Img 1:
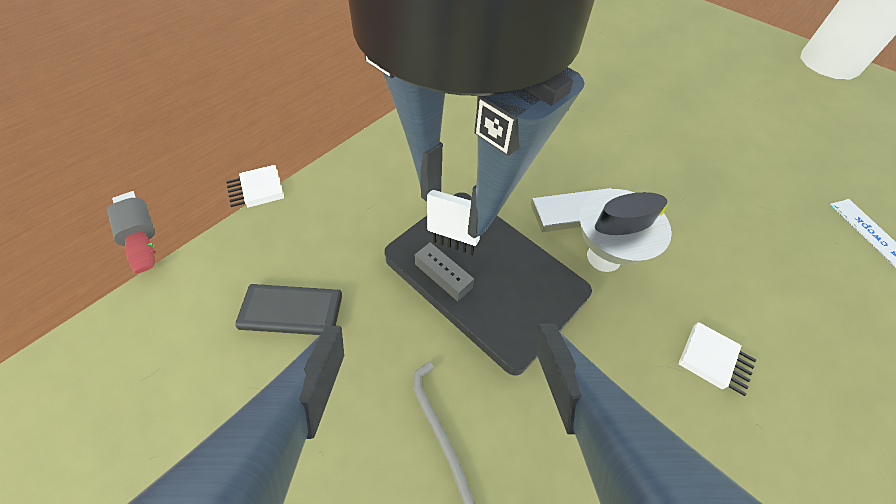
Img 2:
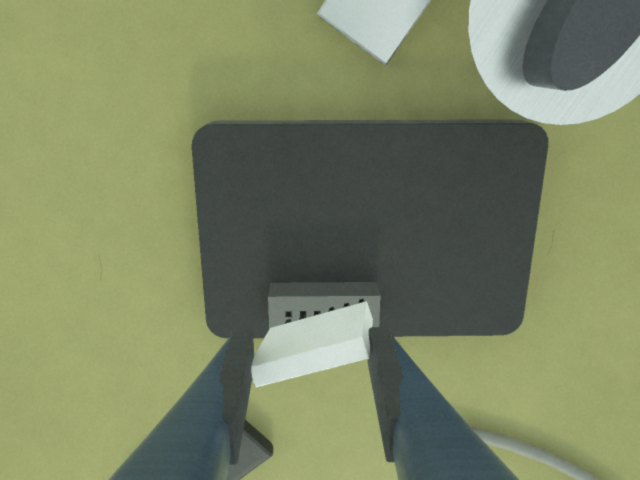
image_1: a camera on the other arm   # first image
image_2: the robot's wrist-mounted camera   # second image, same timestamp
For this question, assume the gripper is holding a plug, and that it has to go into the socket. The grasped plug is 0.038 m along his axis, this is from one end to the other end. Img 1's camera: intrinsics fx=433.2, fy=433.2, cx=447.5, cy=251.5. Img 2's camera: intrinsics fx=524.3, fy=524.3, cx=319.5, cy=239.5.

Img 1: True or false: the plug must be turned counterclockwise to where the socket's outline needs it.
False

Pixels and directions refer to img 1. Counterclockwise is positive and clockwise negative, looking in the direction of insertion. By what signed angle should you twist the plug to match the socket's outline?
-19°

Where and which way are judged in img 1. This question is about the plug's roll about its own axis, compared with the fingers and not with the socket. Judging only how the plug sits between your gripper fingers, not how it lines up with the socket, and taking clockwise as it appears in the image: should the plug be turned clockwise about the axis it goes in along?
Yes

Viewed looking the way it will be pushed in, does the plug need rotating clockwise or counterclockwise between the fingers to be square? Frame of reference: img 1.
clockwise

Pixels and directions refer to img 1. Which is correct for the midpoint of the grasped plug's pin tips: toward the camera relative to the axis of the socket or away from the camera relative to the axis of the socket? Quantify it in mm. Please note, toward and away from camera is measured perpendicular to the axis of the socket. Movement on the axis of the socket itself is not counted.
6 mm away

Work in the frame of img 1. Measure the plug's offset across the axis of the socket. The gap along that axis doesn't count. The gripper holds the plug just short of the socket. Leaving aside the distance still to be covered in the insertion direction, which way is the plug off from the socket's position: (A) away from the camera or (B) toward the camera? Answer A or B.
A

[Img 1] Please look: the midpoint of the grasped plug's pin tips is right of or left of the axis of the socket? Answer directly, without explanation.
right

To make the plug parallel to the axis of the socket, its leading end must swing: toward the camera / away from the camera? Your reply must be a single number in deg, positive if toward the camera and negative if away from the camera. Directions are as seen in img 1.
-11

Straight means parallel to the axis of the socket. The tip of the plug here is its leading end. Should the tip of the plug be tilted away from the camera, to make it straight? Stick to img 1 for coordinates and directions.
Yes
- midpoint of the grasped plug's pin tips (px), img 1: (453, 248)
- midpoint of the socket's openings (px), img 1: (443, 266)
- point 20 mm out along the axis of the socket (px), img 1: (444, 248)
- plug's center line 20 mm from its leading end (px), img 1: (453, 223)
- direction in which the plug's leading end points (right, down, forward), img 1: [-0.01, 0.71, 0.70]
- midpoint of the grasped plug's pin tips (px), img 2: (325, 311)
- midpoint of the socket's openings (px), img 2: (324, 314)
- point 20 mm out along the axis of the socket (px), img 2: (326, 343)
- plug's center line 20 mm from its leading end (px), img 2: (316, 335)
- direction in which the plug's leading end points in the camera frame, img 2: [0.13, -0.22, 0.97]
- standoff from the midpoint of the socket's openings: 13 mm
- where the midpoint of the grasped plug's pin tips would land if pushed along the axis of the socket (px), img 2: (324, 294)
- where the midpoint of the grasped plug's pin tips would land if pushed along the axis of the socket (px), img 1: (452, 259)

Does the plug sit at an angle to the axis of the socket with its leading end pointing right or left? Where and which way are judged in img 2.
right

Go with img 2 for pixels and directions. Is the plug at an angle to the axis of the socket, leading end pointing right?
yes
